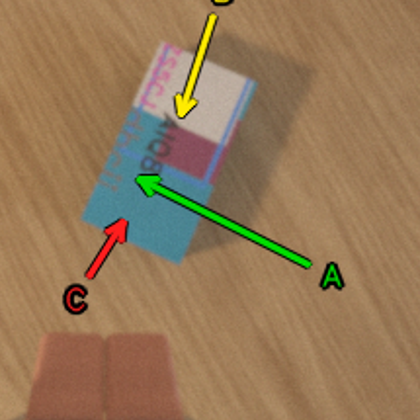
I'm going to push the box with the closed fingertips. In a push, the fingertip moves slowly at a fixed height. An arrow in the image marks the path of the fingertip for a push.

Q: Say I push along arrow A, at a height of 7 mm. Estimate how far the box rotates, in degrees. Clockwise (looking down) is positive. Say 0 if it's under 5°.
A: 46
